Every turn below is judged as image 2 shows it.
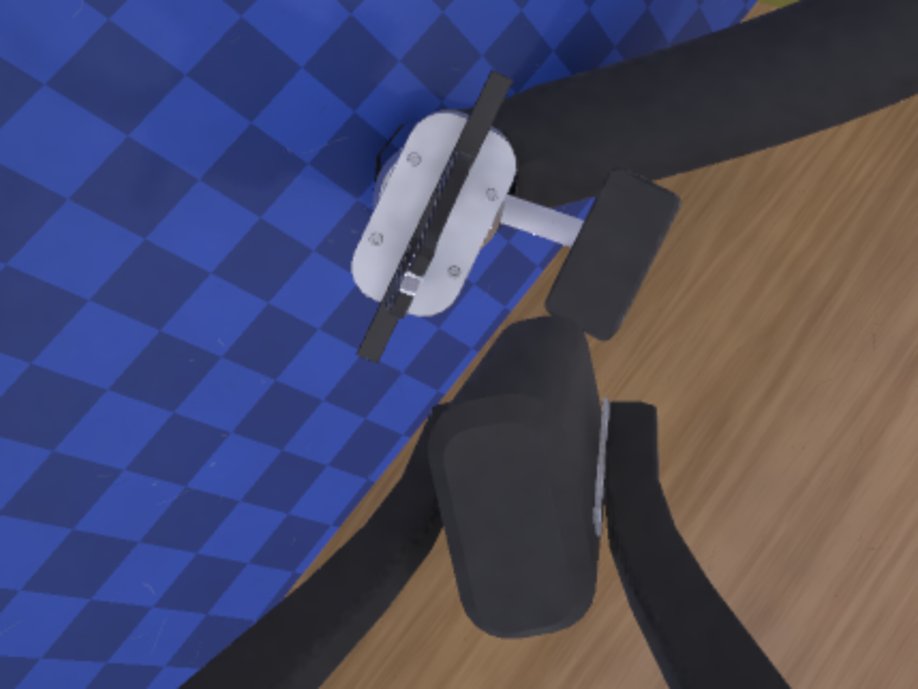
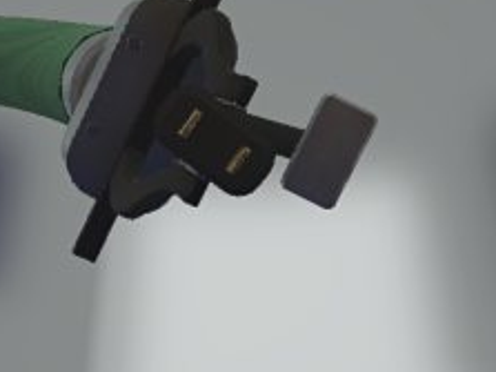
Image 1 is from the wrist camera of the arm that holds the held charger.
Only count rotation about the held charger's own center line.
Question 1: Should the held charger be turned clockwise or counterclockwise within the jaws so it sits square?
counterclockwise
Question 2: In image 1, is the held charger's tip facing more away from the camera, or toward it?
away
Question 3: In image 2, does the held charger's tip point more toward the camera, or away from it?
toward
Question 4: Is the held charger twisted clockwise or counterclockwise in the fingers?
clockwise
